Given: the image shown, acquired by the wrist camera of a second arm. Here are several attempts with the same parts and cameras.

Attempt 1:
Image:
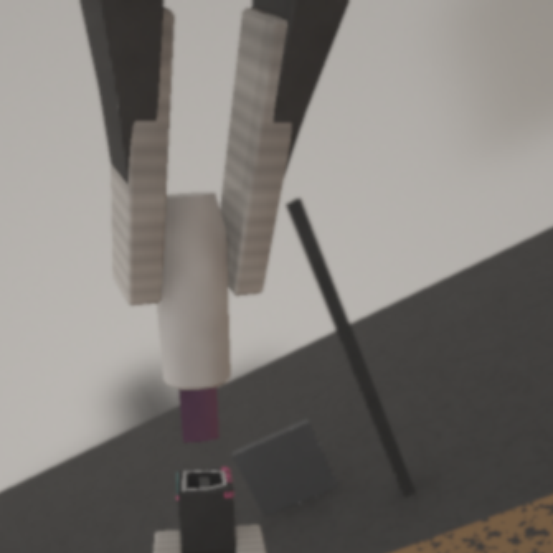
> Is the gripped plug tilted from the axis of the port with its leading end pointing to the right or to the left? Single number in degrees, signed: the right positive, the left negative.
0
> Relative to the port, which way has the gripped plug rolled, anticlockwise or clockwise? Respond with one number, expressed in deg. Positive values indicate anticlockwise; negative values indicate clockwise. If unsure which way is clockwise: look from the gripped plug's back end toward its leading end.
-1
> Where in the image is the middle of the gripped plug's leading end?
(201, 433)

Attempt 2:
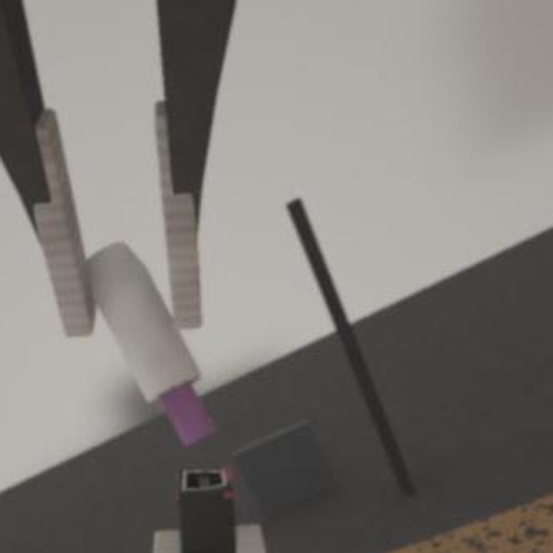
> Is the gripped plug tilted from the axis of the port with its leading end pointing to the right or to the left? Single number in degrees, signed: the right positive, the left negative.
24
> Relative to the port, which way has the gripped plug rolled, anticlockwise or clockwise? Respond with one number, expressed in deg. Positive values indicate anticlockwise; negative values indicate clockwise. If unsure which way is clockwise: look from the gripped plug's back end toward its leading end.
2
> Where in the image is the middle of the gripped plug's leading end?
(201, 439)
